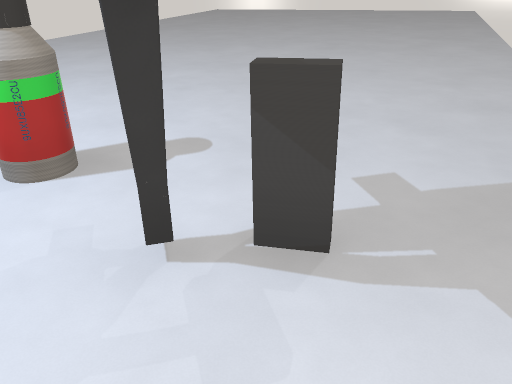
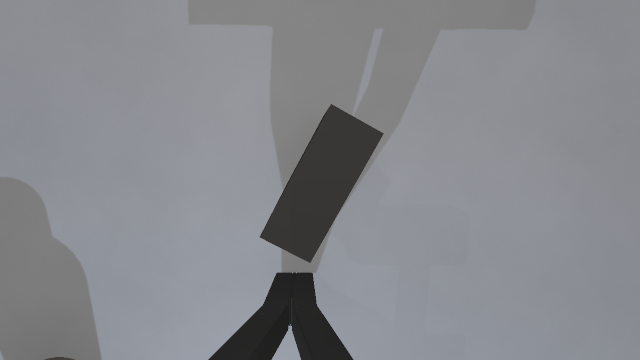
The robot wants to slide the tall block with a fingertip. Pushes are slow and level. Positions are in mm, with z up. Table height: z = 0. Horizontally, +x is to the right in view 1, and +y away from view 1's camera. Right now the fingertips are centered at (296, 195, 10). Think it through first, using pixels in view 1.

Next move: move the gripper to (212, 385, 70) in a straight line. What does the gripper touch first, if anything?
Path of the gripper's tip: (158, 233) to (91, 47)
Height above the table: 10 mm to 70 mm
Nothing is in the way.
Answer: Nothing
